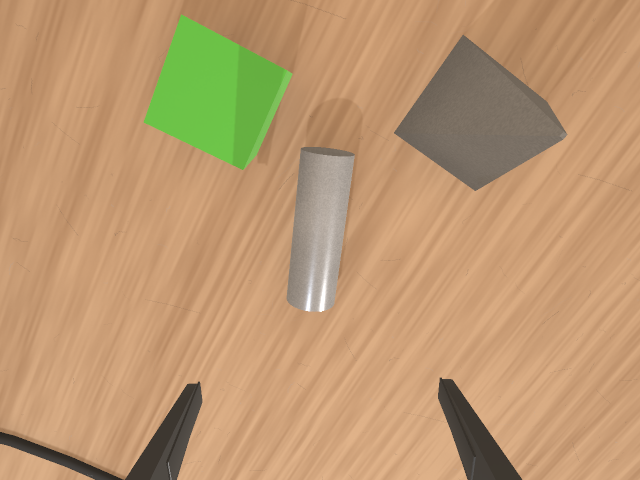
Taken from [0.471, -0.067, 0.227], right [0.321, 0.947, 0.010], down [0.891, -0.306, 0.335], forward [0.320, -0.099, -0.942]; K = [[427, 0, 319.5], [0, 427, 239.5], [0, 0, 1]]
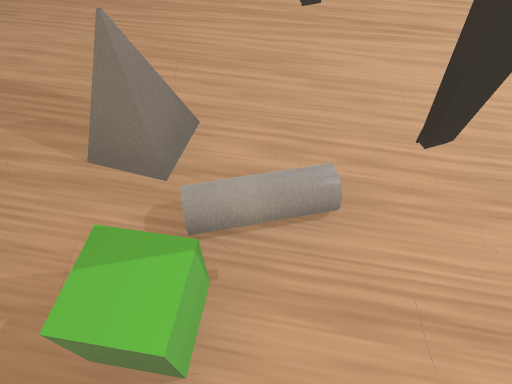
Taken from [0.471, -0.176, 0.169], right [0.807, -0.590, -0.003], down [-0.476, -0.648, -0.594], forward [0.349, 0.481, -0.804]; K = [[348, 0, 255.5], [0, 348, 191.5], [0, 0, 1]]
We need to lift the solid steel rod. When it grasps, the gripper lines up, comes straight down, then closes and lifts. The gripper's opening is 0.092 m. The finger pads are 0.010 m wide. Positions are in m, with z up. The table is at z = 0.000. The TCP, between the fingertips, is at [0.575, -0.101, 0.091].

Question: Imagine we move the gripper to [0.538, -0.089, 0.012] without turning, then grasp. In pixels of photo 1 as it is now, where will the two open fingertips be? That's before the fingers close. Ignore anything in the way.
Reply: [229, 232] and [402, 229]

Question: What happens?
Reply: It's held firmly, and lifts cleanly.
